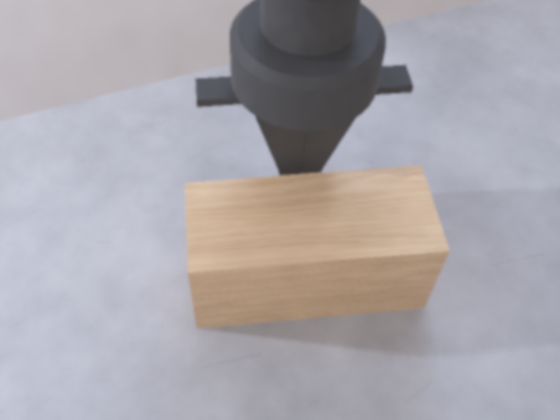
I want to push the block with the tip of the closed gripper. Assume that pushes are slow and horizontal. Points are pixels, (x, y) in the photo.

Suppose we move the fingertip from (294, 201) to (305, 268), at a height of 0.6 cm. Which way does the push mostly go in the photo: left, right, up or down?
down

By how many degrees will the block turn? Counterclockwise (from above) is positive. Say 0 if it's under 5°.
0
